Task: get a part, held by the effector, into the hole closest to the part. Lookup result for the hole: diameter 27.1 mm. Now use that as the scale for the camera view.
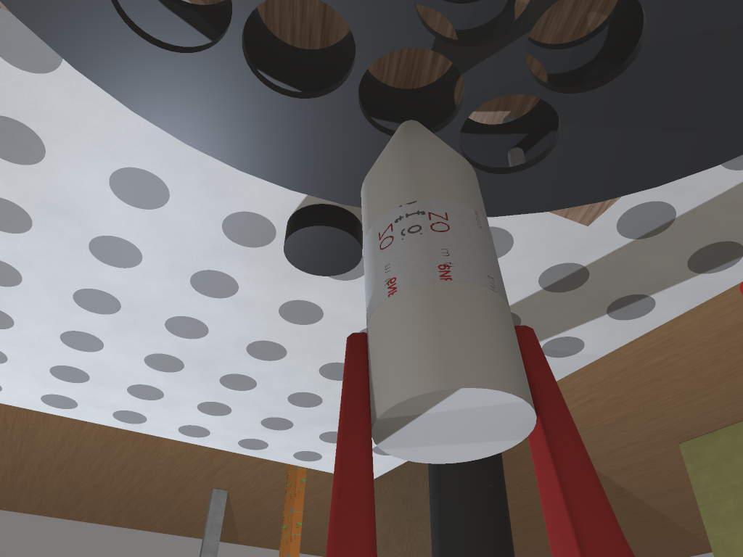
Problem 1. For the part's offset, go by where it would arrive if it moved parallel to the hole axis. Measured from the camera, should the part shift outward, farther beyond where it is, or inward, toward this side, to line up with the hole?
Inward

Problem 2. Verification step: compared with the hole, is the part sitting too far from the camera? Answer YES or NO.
YES

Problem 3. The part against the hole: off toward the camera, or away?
away

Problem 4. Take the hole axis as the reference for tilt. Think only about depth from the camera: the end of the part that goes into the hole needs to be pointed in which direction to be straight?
Toward the camera

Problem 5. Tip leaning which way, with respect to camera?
Away from the camera.

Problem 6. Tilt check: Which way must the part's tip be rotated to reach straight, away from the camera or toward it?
The tip must be rotated 3.3° toward the camera.

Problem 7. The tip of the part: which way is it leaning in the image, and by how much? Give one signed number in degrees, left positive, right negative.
3.6°
